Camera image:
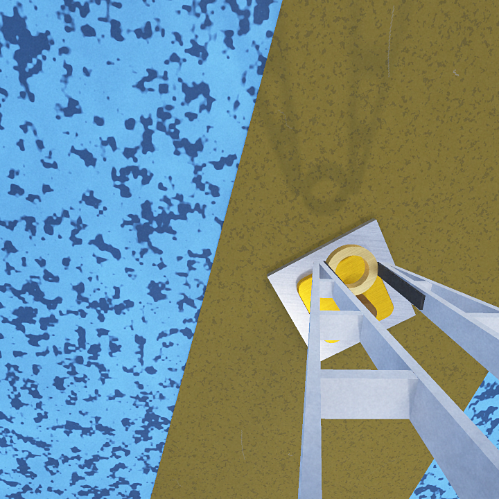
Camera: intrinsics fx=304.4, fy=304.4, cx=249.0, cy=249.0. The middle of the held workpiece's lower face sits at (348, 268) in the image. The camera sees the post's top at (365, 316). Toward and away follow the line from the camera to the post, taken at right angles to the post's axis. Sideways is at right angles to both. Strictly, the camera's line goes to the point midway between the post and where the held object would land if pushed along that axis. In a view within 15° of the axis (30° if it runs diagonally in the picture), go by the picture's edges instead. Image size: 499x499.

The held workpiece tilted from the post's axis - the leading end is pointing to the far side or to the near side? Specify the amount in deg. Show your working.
Leading end at (348, 268)
10 mm back along its center line: (356, 275)
If it were straight, that would be at (356, 276)
The difference has a component of 1.0 px to the near side
At about 1.85 px/mm, that's 1.0 / 1.85 = 0.5 mm
Its rear end leans asin(0.5 / 10) = 3° that way, so its leading end points to the far side
Final answer: 3° to the far side

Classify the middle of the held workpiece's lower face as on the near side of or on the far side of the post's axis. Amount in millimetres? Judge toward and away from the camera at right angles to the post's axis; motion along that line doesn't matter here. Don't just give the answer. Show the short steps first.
Leading end at (348, 268), post at (365, 316)
Gap along the axis ≈ 11.1 mm
Pushed straight on, it lands at (341, 260)
Its miss has a component of 58.5 px to the near side
Scale that way ≈ 1.55 px/mm
Offset = 58.5 / 1.55 = 37.7 mm
Final answer: 37.7 mm to the near side

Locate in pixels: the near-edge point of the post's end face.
(359, 309)

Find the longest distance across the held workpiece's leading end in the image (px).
52

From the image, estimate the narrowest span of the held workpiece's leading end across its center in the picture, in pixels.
46

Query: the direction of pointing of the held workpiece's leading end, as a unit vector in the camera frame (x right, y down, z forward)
[-0.05, -0.26, 0.96]

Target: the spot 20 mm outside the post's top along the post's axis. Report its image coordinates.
(381, 336)
